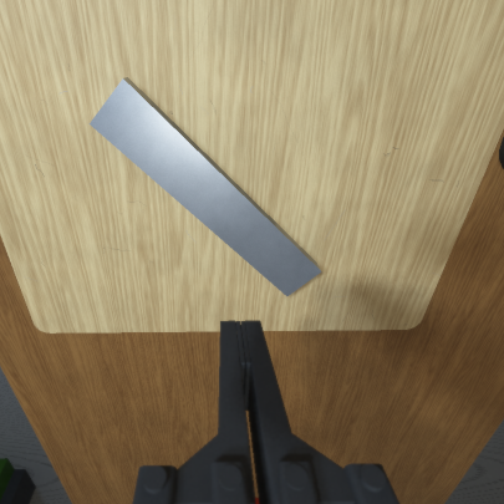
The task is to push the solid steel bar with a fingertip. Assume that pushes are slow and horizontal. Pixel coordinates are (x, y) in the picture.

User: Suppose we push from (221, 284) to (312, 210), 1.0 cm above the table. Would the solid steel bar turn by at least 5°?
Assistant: Yes
